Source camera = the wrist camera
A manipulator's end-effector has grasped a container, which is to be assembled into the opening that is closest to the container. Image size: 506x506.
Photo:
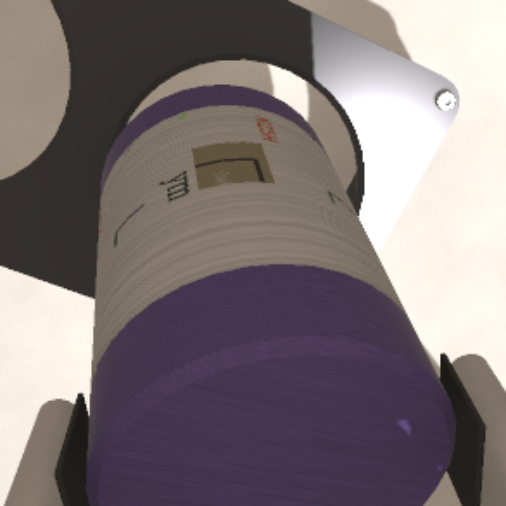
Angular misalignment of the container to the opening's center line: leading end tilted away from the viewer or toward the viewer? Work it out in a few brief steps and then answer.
Leading end at (217, 191)
50 mm back along its center line: (239, 298)
If it were straight, that would be at (217, 264)
The difference has a component of 37.6 px away from the viewer
At about 3.88 px/mm, that's 37.6 / 3.88 = 9.7 mm
Its back end leans asin(9.7 / 50) = 11° that way, so its leading end points toward the viewer
Answer: toward
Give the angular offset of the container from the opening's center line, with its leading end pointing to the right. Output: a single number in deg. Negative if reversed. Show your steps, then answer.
Leading end at (217, 191)
50 mm back along its center line: (239, 298)
If it were straight, that would be at (217, 264)
The difference has a component of 20.4 px to the right
At about 4.34 px/mm, that's 20.4 / 4.34 = 4.7 mm
Its back end leans asin(4.7 / 50) = 5° that way, so its leading end points to the left
Answer: -5
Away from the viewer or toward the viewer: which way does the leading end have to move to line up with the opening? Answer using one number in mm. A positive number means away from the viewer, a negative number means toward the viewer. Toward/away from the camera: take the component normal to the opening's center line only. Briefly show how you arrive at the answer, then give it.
Leading end at (217, 191), opening at (237, 187)
Gap along the axis ≈ 6.8 mm
Pushed straight in, it lands at (217, 183)
Its miss has a component of 4.8 px toward the viewer
Scale that way ≈ 3.18 px/mm
Offset = 4.8 / 3.18 = 1.5 mm
Answer: 1.5
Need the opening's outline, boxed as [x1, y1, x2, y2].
[113, 60, 357, 296]
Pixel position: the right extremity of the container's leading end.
(320, 182)
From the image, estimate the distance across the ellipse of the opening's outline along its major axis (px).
245
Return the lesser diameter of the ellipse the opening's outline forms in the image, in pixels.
234
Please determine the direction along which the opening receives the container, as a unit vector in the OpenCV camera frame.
[-0.06, -0.44, 0.89]
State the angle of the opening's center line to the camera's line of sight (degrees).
19
